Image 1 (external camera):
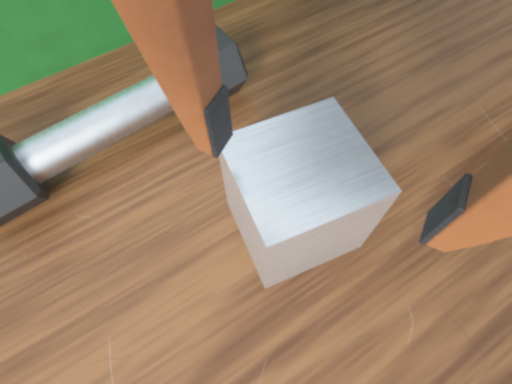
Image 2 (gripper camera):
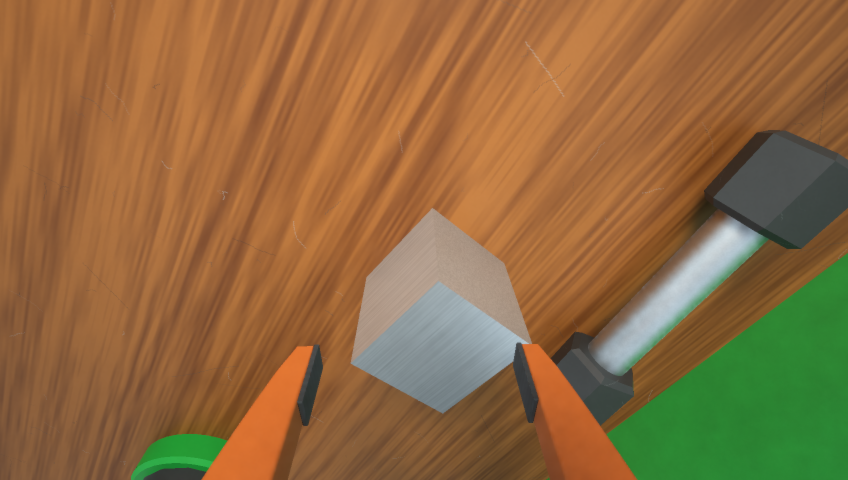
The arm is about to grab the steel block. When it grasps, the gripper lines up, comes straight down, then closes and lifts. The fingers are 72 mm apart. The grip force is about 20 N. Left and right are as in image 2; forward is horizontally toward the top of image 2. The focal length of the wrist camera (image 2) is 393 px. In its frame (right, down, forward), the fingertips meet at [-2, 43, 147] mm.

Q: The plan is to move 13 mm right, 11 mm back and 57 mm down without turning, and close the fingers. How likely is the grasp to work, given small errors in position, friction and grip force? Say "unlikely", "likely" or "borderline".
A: unlikely

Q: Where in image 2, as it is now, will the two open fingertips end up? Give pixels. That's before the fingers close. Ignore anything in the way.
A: [373, 284] and [513, 283]

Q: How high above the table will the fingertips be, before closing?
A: 19 mm

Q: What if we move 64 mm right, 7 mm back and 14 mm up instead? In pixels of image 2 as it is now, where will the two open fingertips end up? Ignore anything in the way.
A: [499, 398] and [700, 396]

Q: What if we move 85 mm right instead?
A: [548, 352] and [737, 350]

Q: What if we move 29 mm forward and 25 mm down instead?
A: [325, 253] and [509, 251]

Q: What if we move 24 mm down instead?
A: [333, 313] and [502, 311]
